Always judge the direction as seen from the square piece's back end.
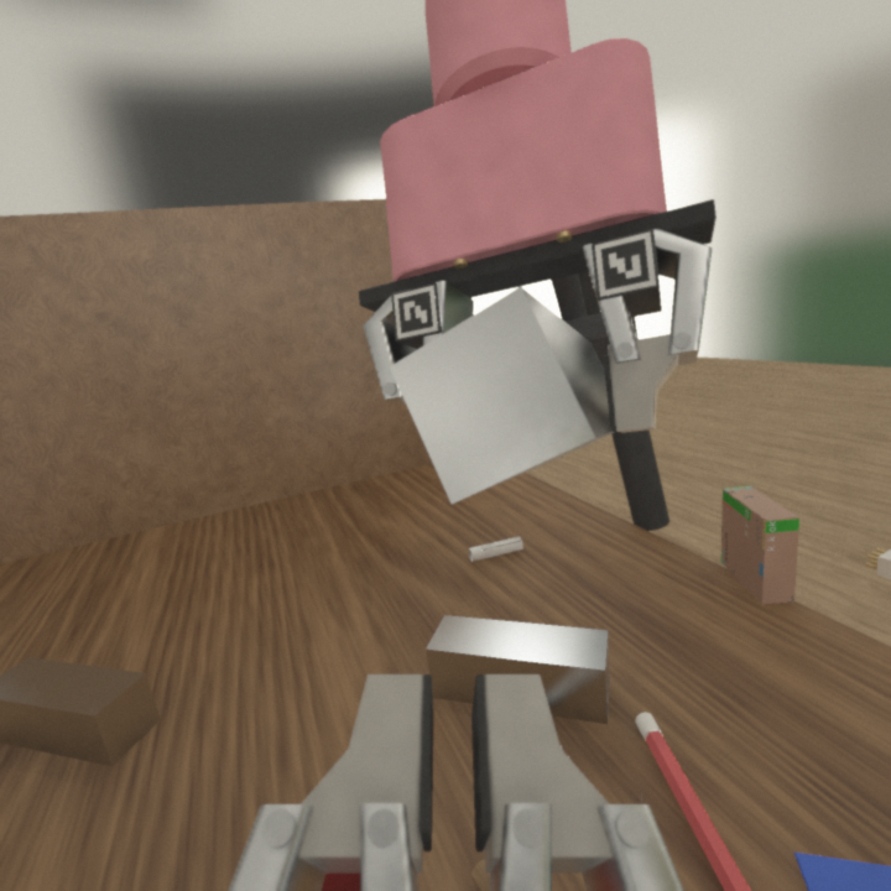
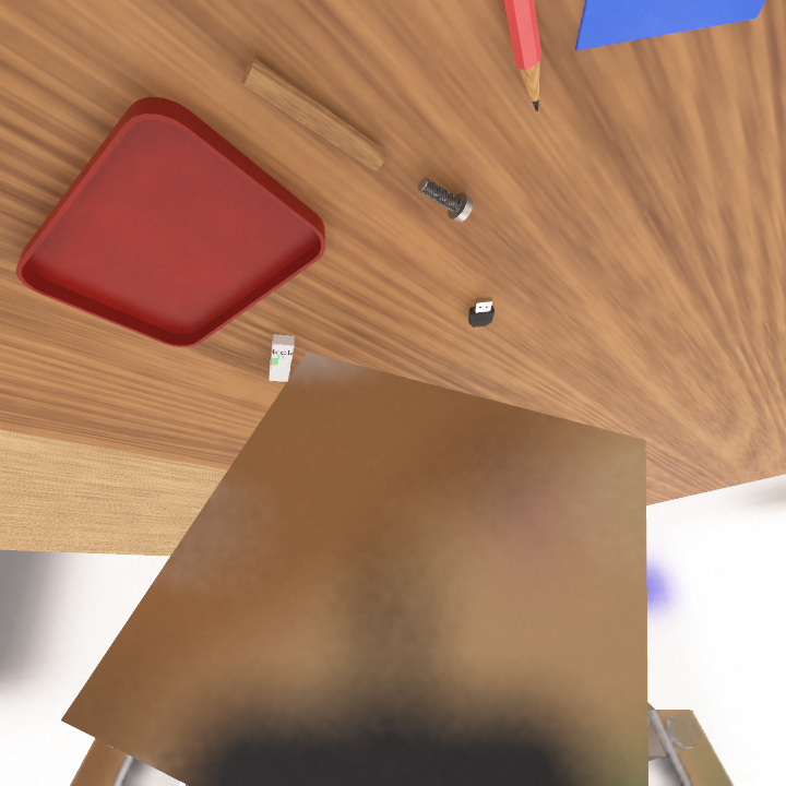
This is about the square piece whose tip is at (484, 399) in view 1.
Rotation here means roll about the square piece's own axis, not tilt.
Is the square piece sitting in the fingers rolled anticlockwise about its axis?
no
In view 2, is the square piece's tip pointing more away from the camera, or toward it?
away
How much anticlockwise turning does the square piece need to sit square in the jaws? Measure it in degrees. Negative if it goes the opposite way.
19.2
